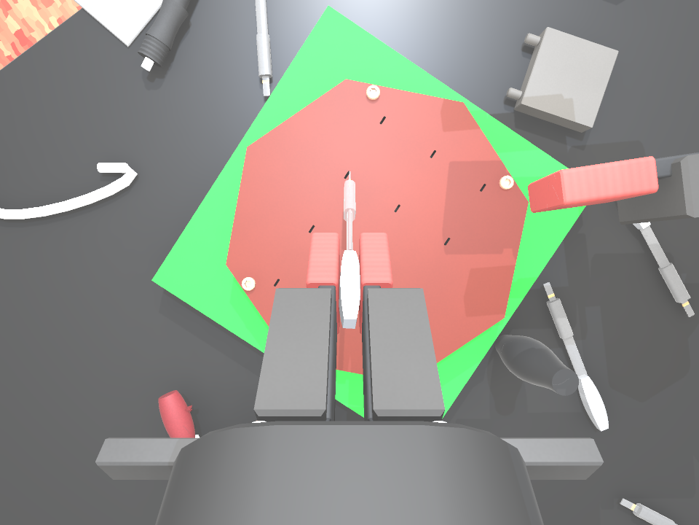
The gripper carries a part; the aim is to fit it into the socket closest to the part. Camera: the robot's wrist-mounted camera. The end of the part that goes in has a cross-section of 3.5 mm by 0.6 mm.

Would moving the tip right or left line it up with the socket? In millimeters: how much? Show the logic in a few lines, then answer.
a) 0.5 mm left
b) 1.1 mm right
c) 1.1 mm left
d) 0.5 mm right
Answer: Tip at [349, 174], socket at [347, 174]
Gap along the axis ≈ 1.2 mm
Pushed straight in, it lands at [349, 175]
Its miss has a component of 2.4 px right
Scale that way ≈ 2.2 px/mm
Offset = 2.4 / 2.2 = 1.1 mm
Answer: c
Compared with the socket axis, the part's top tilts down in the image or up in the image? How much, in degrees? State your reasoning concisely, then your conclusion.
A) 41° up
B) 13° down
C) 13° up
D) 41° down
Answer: Tip at [349, 174]
50 mm back along its center line: [349, 246]
If it were straight, that would be at [350, 147]
The difference has a component of 95.2 px down in the image
At about 2.93 px/mm, that's 95.2 / 2.93 = 32.5 mm
Its top leans asin(32.5 / 50) = 41° that way, so its tip points up in the image
Answer: D
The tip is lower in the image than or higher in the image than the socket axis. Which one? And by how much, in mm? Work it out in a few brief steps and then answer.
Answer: Tip at [349, 174], socket at [347, 174]
Gap along the axis ≈ 1.2 mm
Pushed straight in, it lands at [349, 175]
Its miss has a component of 0.1 px down in the image
Scale that way ≈ 2.22 px/mm
Offset = 0.1 / 2.22 = 0.0 mm
Answer: 0.0 mm
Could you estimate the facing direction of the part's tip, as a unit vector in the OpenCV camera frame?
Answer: [0.00, -0.68, 0.73]
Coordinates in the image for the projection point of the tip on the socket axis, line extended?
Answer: [347, 174]
